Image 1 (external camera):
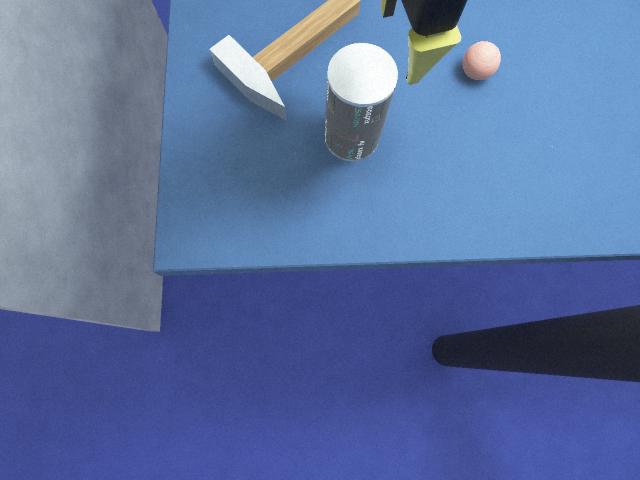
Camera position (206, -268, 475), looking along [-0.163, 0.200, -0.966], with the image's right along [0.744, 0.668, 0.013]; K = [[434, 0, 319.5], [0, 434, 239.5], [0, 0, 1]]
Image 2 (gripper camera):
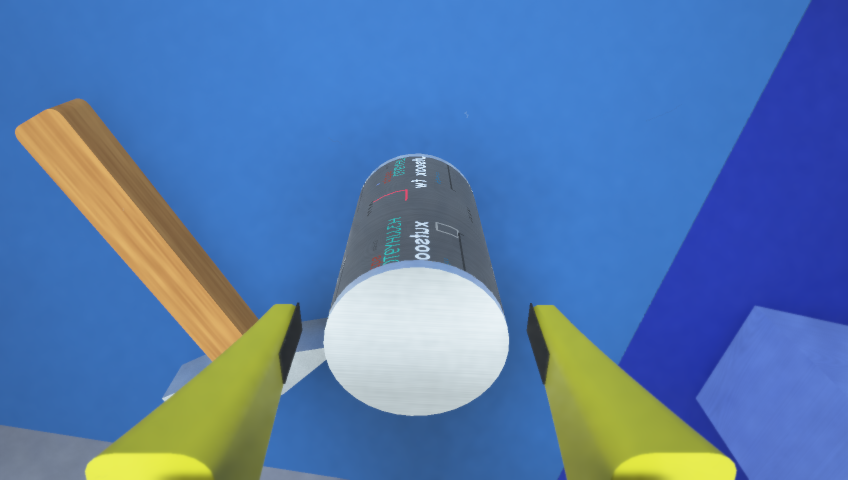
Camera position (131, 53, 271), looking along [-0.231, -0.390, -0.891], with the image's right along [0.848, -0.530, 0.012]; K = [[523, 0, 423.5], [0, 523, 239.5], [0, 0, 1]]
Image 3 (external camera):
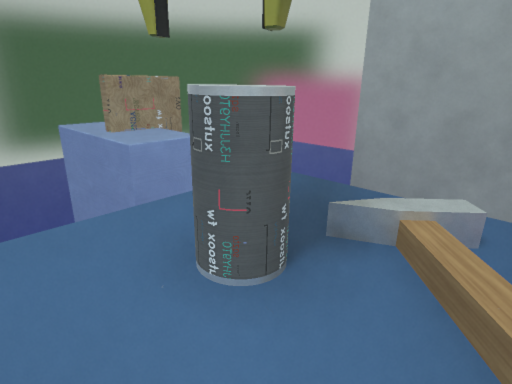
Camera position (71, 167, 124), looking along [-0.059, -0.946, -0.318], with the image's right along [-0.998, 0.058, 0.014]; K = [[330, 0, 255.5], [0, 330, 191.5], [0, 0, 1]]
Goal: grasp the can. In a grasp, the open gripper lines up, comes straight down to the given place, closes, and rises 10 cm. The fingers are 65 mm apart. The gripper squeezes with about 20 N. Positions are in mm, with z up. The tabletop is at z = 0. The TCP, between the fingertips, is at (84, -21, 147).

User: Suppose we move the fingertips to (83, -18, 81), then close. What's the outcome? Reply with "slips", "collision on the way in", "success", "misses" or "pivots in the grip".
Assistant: slips

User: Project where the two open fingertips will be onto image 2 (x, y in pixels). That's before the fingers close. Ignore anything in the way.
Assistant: (327, 213) and (491, 214)

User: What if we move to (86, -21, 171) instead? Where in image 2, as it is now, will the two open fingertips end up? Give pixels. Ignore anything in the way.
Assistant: (290, 369) and (554, 369)

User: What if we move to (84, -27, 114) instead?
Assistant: (331, 273) and (518, 274)

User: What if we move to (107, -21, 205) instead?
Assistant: (341, 448) and (706, 448)

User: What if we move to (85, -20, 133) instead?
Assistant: (310, 287) and (520, 288)
